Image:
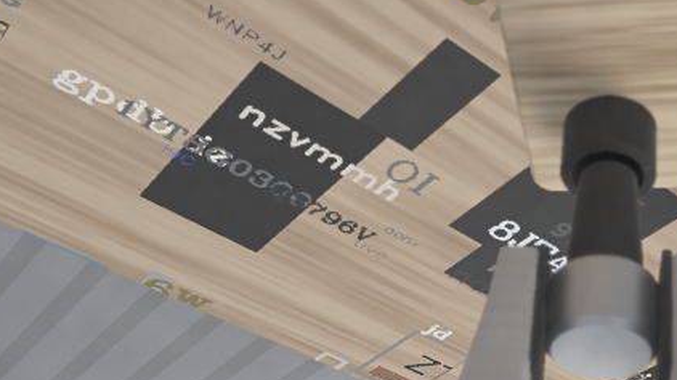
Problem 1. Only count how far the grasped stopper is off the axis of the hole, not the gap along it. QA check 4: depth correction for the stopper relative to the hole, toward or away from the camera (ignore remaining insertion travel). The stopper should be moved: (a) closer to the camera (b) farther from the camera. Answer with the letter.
b
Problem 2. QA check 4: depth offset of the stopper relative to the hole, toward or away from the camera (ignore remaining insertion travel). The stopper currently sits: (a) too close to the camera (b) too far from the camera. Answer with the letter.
a
